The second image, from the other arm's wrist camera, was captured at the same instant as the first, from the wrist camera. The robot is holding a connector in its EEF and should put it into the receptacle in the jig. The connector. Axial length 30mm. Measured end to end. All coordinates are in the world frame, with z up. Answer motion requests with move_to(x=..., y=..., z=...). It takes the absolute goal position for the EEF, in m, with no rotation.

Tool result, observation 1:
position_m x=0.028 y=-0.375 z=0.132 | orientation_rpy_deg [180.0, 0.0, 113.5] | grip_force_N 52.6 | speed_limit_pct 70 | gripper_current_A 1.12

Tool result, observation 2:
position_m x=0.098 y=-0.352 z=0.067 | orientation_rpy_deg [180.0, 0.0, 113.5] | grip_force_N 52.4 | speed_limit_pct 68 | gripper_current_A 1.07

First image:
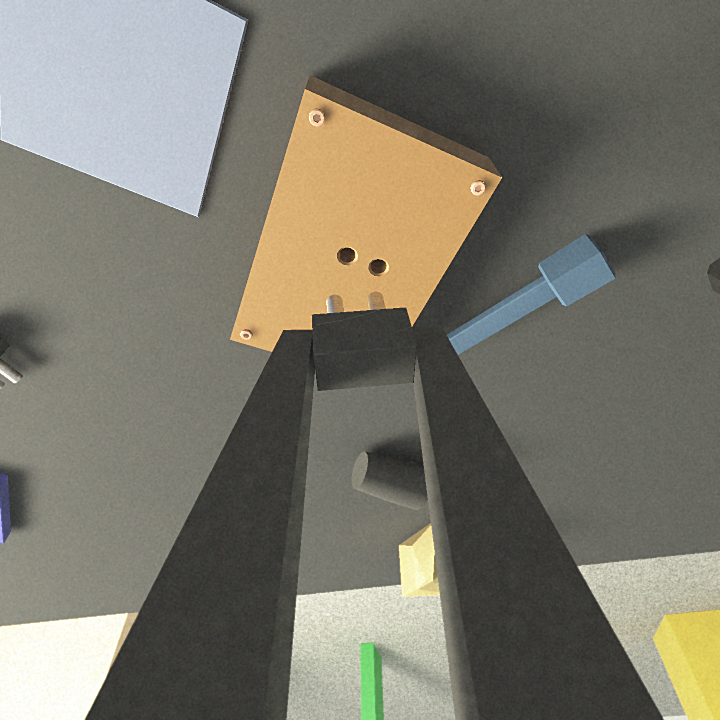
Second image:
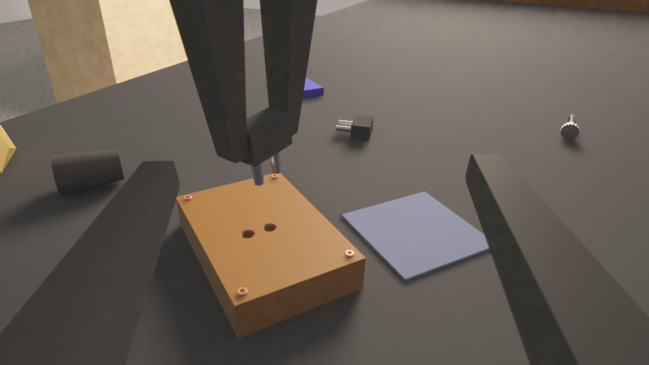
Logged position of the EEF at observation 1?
x=0.028 y=-0.375 z=0.132
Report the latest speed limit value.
68%
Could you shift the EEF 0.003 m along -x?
move_to(x=0.095, y=-0.352, z=0.067)
